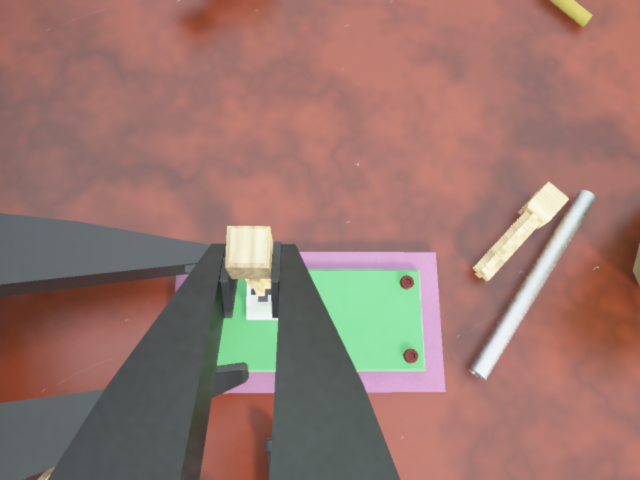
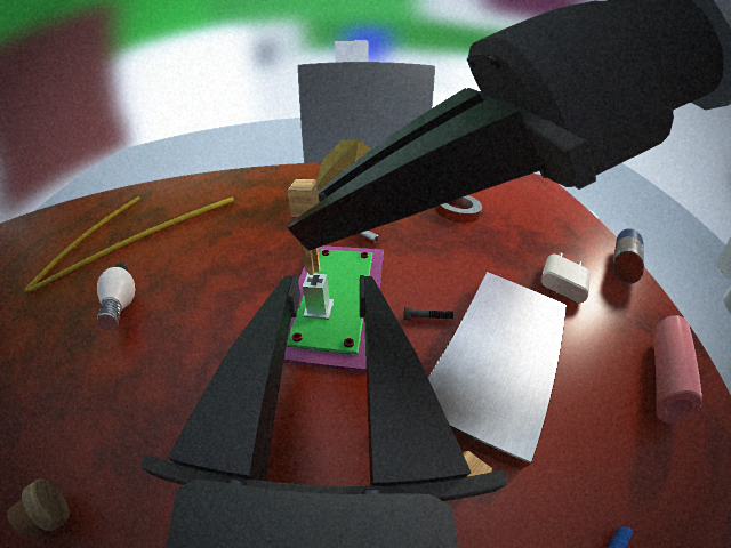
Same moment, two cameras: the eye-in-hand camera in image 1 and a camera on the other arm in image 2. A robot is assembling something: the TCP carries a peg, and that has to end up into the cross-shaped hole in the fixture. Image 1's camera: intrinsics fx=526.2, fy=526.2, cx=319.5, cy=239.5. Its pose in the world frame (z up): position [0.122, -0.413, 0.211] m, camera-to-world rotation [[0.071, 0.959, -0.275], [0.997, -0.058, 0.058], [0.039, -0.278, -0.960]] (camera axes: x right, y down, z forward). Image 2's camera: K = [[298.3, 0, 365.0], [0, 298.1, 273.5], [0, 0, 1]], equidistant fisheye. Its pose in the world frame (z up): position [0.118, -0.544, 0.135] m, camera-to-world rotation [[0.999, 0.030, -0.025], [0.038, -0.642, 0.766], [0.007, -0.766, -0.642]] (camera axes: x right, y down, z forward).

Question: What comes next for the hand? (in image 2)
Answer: It's lined up and straight, so slide it straight in.

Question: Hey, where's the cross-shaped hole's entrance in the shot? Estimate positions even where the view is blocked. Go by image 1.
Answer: [263, 289]

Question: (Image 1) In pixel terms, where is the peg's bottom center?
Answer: [261, 284]

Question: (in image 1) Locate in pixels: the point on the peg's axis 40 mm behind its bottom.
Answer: [250, 255]

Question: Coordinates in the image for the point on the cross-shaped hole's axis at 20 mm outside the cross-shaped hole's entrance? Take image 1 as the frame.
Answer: [258, 277]

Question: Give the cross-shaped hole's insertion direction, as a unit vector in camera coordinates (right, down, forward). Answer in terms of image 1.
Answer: [-0.04, 0.28, 0.96]

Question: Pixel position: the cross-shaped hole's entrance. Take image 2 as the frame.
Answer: [314, 280]

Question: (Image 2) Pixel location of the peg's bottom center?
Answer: [312, 270]

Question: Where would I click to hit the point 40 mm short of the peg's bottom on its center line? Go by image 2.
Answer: [304, 202]

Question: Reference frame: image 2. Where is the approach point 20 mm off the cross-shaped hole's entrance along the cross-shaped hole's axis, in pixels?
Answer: [310, 250]

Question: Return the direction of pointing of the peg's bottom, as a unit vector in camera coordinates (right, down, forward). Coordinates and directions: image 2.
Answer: [-0.01, 0.77, 0.64]

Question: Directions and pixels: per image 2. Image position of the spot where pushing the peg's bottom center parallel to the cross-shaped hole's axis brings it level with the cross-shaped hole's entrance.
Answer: [314, 280]

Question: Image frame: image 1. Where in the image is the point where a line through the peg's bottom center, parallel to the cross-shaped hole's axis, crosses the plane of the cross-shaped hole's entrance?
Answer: [262, 288]
